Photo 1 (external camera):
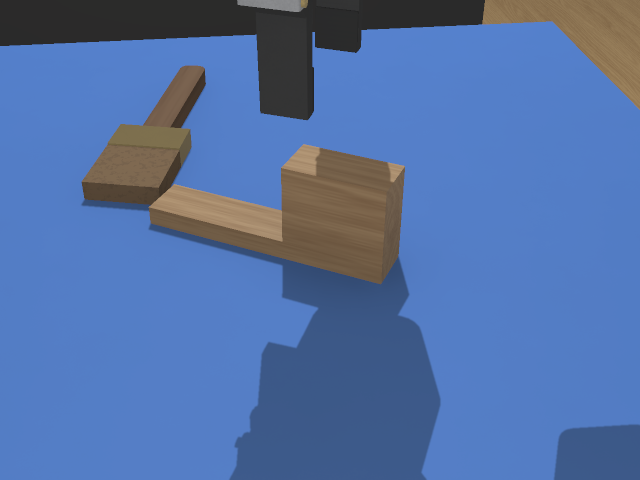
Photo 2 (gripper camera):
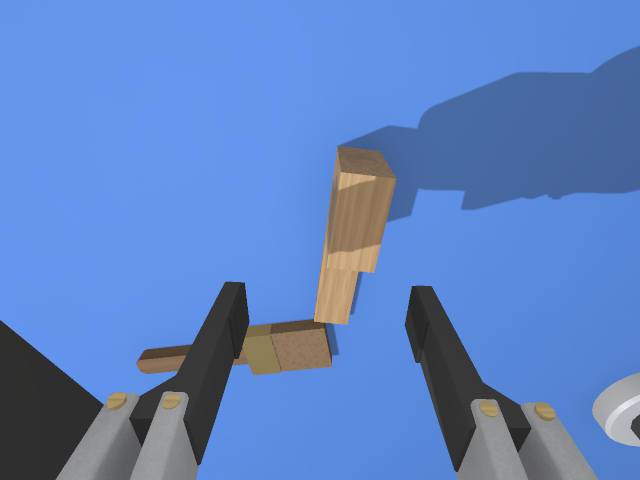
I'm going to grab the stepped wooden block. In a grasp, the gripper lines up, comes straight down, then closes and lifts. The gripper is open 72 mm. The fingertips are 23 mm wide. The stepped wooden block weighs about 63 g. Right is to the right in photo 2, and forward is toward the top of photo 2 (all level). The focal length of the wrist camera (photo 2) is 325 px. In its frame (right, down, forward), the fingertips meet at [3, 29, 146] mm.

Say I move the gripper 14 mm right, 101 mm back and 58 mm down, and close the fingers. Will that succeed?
No

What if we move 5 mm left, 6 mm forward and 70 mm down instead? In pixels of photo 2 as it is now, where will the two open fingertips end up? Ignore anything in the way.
[262, 223] and [376, 225]

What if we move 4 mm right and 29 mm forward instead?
[249, 246] and [427, 249]

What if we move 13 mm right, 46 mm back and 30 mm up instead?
[274, 430] and [440, 434]
